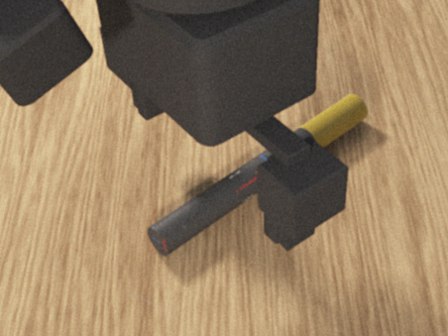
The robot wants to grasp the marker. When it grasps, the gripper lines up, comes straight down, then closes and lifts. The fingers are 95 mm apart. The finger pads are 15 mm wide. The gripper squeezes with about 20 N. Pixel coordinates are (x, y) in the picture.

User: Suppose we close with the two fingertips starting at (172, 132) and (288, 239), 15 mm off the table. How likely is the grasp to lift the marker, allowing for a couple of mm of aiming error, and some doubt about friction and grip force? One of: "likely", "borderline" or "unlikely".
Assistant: unlikely
